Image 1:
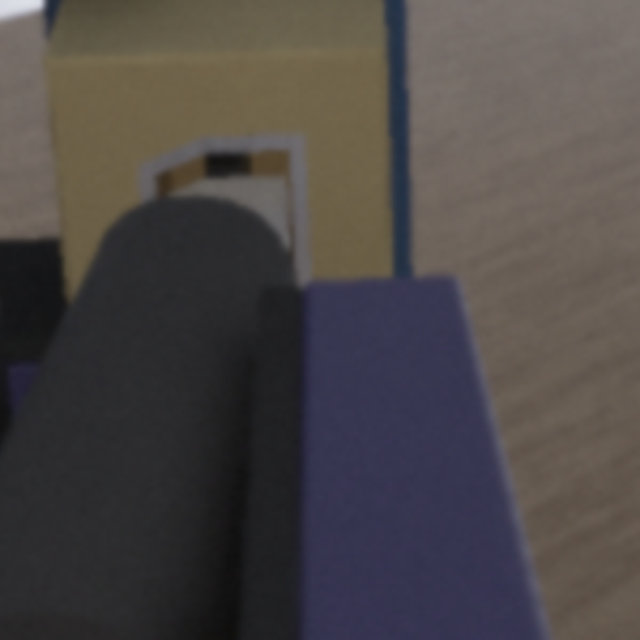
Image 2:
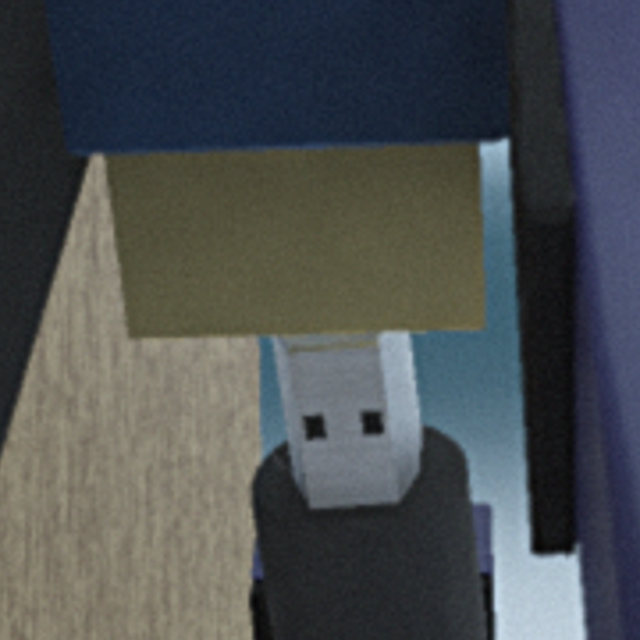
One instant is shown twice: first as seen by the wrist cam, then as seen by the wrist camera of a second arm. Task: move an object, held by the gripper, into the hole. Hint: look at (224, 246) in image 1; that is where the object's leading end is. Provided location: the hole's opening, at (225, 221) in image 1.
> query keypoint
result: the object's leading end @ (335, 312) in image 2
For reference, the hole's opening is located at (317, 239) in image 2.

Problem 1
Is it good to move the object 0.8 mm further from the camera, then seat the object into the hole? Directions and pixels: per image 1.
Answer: Not yet. Swing the object's rear end 4° to the right and 3° further from the camera, pivoting on its tip. Then make that move, and slide it straight in.
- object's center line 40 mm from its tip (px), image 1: (114, 575)
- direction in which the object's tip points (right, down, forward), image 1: [0.03, -0.42, 0.91]
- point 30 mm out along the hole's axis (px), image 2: (346, 607)
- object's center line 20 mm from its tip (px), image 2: (372, 570)
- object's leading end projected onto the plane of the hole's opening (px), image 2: (330, 237)
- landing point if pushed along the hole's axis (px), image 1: (228, 208)
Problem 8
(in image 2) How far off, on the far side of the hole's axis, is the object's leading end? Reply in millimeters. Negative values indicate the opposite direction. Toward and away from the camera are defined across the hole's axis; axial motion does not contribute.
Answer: 0.1
